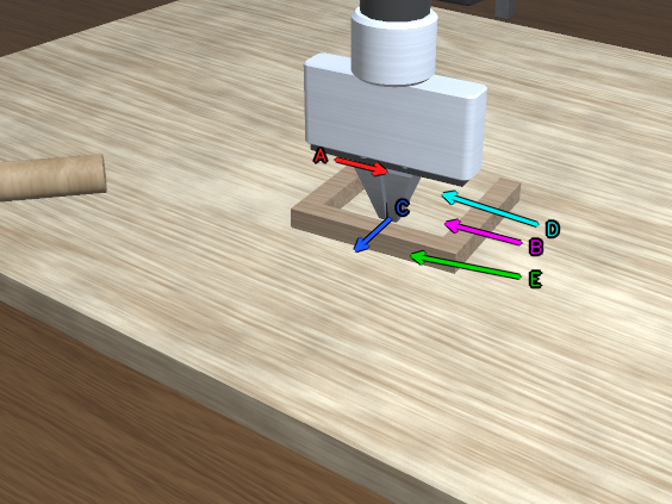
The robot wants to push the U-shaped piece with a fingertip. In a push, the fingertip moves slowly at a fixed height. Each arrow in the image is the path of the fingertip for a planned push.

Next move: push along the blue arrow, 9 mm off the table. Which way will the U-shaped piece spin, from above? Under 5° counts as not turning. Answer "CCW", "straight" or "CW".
straight
